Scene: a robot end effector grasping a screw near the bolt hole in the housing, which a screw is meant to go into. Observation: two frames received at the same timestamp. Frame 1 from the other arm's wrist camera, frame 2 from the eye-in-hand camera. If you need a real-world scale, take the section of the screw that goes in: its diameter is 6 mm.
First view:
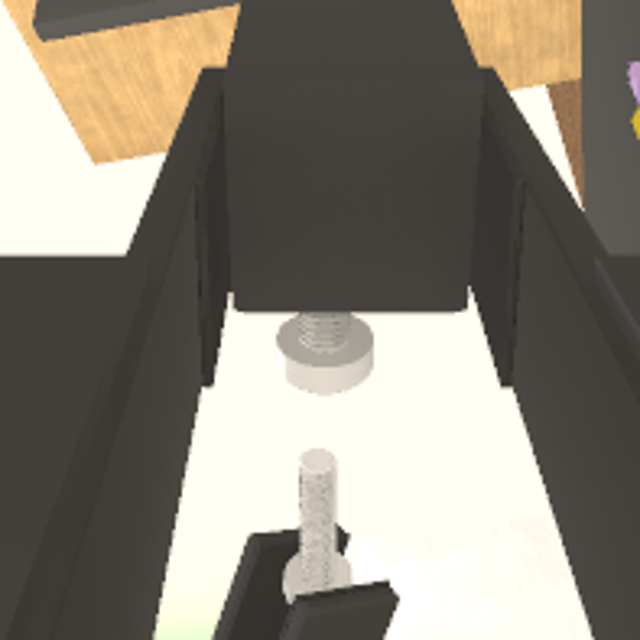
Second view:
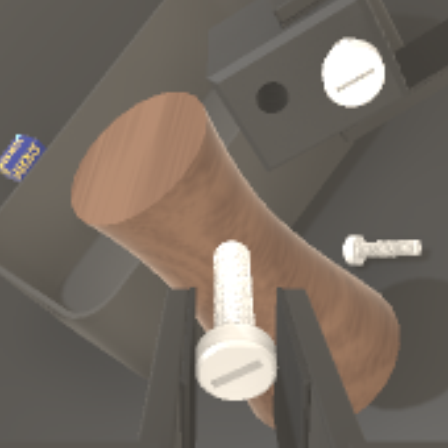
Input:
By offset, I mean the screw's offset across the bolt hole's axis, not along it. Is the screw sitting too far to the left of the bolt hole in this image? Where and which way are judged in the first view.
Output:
Yes
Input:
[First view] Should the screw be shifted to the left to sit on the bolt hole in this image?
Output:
No
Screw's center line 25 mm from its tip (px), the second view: [235, 357]
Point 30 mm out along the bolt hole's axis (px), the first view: [323, 400]
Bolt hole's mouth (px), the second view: [272, 98]
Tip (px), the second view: [231, 255]
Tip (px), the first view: [317, 459]
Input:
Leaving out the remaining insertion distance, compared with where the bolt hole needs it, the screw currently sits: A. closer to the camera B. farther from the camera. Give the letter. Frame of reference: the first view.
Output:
B
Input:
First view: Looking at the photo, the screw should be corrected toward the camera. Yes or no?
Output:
Yes
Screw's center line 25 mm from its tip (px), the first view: [318, 576]
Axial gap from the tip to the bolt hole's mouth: 49.7 mm
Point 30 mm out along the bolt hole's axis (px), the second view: [281, 170]
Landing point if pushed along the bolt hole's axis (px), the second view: [227, 118]
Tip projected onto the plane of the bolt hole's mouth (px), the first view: [317, 177]
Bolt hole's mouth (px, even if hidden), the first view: [324, 212]
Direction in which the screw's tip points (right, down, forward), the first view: [-0.01, -0.91, -0.41]
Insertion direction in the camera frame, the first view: [0.00, -0.91, -0.41]
